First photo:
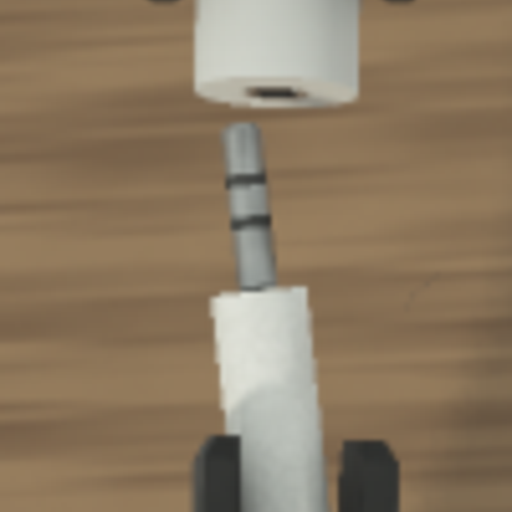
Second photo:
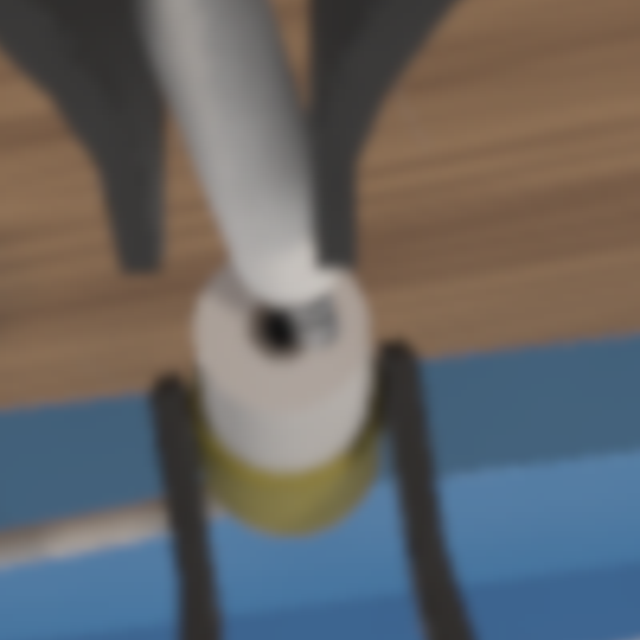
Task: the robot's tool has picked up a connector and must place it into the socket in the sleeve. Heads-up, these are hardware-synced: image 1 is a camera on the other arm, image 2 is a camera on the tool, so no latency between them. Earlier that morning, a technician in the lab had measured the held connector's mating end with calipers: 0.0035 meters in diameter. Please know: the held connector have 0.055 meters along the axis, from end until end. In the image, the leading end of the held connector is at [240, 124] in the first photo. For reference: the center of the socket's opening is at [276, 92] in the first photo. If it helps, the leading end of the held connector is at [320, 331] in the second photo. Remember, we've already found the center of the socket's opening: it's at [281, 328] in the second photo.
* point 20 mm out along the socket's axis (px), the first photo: [270, 329]
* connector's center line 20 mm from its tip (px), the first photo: [266, 362]
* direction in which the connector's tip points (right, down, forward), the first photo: [-0.11, -0.98, -0.14]
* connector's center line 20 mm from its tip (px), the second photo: [277, 214]
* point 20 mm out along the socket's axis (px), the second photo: [274, 226]
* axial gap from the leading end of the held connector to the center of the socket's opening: 0.0031 m
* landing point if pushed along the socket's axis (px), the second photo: [320, 345]
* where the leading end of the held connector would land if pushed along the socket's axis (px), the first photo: [241, 87]
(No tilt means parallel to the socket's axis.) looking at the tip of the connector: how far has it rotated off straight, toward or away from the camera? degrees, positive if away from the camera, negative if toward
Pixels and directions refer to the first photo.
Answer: -4.1°
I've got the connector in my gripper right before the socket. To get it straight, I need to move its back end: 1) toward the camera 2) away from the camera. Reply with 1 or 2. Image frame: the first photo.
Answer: 1
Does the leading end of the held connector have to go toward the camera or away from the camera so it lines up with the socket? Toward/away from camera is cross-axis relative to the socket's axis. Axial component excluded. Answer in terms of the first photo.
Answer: away
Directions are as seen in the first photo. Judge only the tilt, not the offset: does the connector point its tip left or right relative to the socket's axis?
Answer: left
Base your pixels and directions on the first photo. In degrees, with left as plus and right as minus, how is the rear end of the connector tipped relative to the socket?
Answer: -7.7°
